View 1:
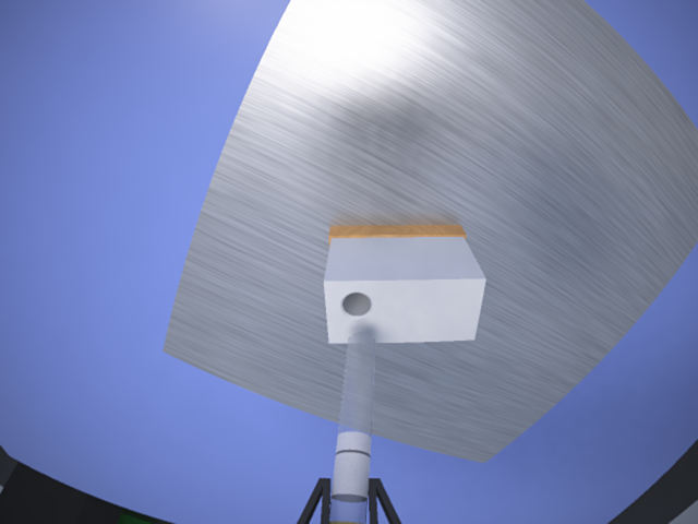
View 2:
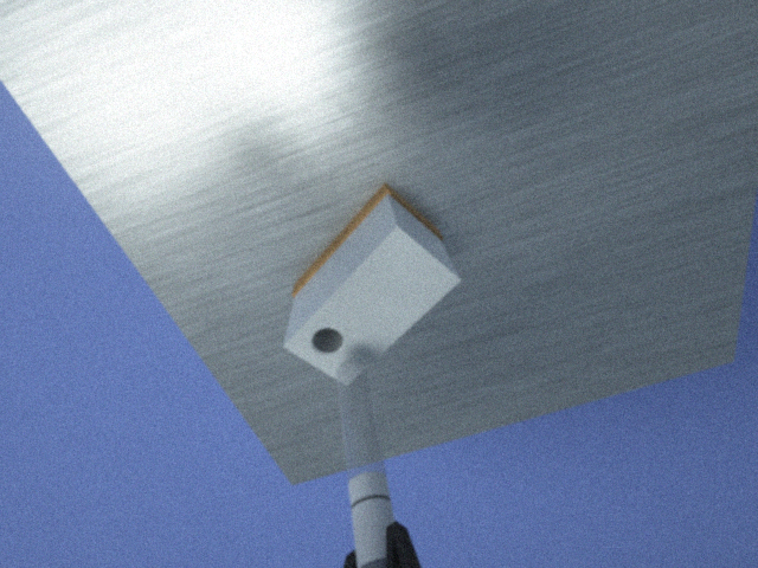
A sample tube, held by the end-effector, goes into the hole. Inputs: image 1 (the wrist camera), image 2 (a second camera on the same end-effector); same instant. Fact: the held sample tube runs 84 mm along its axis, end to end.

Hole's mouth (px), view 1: [356, 305]
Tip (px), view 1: [361, 340]
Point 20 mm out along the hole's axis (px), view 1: [355, 338]
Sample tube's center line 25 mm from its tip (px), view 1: [357, 395]
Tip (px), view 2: [351, 368]
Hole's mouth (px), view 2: [327, 342]
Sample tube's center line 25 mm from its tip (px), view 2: [360, 429]
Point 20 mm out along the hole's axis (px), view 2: [324, 378]
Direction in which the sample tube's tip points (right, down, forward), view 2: [-0.17, -0.61, 0.78]
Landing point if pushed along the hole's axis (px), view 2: [351, 352]
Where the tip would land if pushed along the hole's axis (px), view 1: [361, 325]

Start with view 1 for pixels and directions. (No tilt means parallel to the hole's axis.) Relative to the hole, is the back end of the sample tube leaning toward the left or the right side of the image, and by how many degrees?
Toward the left side, 3 degrees

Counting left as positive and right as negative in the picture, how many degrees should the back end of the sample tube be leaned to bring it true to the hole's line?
-3°

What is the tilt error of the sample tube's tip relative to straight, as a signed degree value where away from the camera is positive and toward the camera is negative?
-11°

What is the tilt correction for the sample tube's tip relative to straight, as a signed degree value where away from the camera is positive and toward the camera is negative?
+11°

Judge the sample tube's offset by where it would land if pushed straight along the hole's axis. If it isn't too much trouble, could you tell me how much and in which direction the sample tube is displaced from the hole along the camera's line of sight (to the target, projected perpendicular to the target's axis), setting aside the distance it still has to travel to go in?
10 mm away from the camera

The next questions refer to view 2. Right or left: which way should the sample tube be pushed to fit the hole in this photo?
It should be pushed to the left.

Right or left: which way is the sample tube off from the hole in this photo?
It's off to the right.
